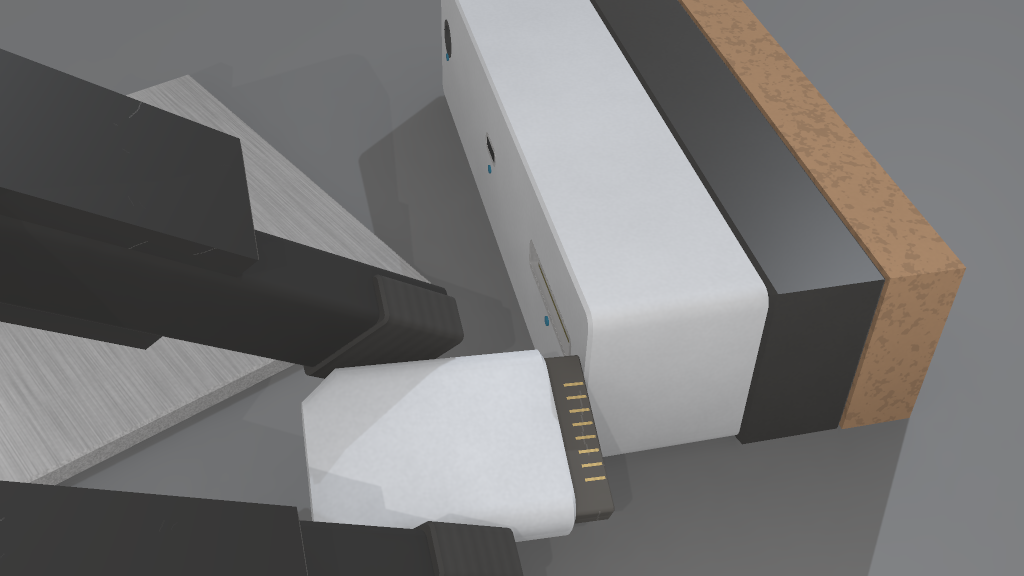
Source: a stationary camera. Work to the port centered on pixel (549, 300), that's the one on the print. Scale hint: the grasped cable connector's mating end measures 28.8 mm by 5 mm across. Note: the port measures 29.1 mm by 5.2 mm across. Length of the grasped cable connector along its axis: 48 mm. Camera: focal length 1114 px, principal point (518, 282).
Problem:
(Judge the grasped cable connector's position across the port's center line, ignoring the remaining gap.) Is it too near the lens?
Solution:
Yes
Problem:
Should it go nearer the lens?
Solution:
No
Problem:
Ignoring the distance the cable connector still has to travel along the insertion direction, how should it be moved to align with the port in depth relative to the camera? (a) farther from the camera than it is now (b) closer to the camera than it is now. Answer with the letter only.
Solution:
a
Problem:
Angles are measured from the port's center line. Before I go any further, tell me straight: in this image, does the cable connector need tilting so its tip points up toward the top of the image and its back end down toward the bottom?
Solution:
Yes
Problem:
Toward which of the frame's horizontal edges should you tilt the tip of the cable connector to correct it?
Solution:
Toward the top edge
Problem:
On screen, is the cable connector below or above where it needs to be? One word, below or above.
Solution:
below
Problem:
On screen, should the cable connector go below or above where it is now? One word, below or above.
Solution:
above
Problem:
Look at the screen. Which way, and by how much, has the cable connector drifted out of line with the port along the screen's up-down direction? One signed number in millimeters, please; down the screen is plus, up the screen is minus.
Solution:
+25.2 mm
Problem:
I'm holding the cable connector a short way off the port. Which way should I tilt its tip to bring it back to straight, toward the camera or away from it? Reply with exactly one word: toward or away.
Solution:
toward
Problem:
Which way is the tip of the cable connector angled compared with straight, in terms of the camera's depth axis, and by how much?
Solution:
Away from the camera, 3°
